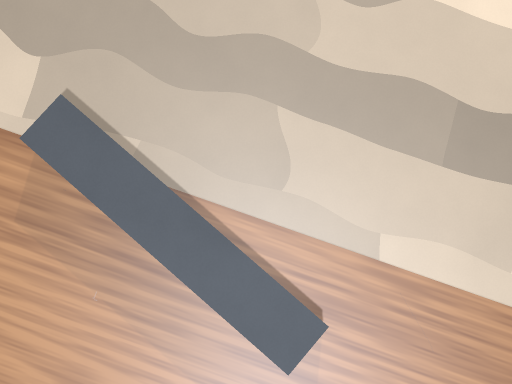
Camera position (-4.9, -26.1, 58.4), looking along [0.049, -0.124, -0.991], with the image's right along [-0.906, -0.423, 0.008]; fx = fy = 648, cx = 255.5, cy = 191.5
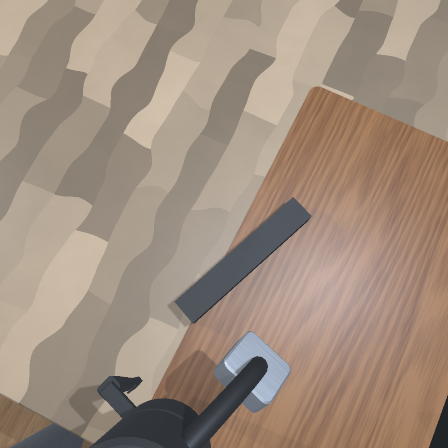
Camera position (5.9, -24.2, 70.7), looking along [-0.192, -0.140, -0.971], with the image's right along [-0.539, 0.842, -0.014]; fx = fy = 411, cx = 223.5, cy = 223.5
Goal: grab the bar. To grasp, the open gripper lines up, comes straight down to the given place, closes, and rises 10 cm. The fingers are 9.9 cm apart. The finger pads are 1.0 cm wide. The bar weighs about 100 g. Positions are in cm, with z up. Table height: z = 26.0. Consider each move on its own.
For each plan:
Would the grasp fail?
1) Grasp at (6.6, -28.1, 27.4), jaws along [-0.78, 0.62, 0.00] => Yes
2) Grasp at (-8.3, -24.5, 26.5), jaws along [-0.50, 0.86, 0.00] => Yes
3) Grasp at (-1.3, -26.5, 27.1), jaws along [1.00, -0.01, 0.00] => Yes
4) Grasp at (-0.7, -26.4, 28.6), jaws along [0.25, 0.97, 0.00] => Yes
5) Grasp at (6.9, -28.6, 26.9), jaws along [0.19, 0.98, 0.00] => No
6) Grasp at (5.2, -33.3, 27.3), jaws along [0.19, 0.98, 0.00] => Yes
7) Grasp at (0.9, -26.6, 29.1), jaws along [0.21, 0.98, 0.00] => Yes
